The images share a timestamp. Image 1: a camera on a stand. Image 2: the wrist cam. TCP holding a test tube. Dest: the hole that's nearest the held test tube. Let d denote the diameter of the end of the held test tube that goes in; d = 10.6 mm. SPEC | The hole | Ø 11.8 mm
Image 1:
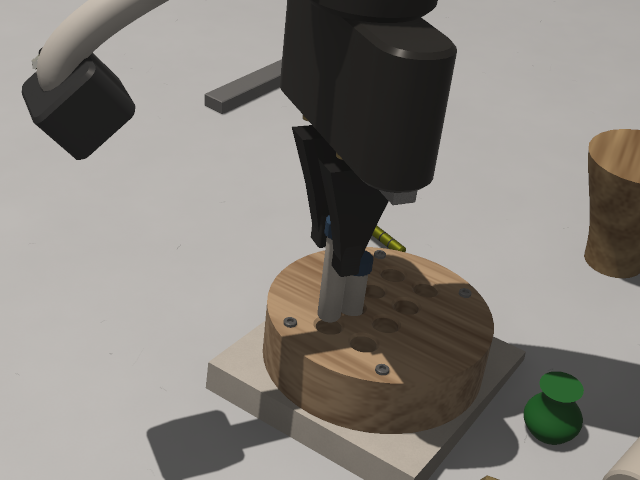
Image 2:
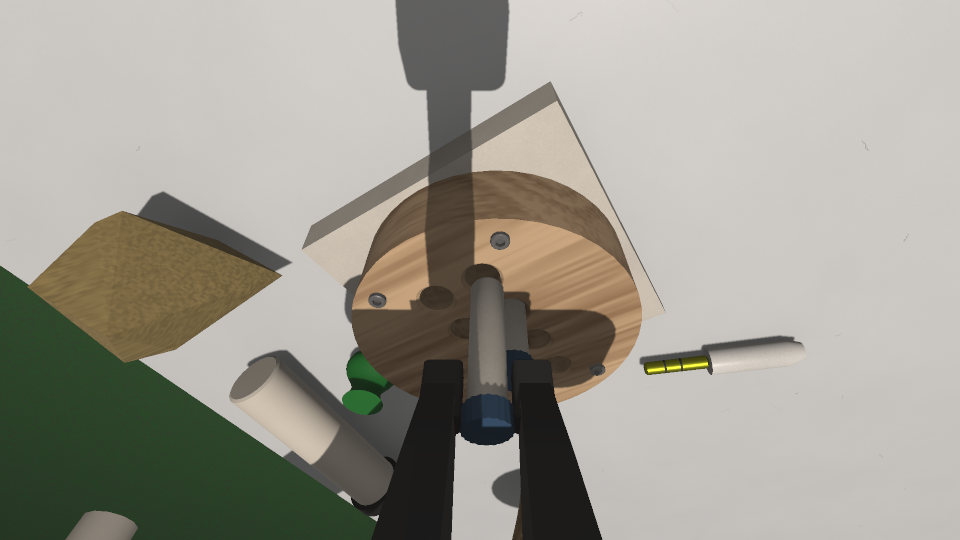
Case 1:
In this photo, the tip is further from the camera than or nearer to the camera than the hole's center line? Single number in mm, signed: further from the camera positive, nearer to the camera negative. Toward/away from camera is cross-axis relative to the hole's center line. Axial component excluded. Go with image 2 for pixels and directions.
0.2
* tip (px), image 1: [328, 315]
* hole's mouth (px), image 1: [329, 324]
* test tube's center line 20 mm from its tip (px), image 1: [333, 279]
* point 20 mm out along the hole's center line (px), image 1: [333, 288]
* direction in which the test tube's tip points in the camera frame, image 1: [-0.10, 0.85, 0.52]
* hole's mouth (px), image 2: [482, 279]
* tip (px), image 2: [487, 287]
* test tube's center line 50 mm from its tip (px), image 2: [487, 432]
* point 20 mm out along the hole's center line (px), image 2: [481, 325]
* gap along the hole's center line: 3.8 mm
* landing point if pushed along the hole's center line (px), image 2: [487, 279]
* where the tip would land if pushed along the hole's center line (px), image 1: [327, 322]

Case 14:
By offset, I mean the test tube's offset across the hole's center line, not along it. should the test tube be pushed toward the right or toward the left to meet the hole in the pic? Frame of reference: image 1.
toward the right

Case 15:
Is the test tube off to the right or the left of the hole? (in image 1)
It's off to the left.

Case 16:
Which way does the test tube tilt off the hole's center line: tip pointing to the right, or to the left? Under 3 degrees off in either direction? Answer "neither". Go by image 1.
neither
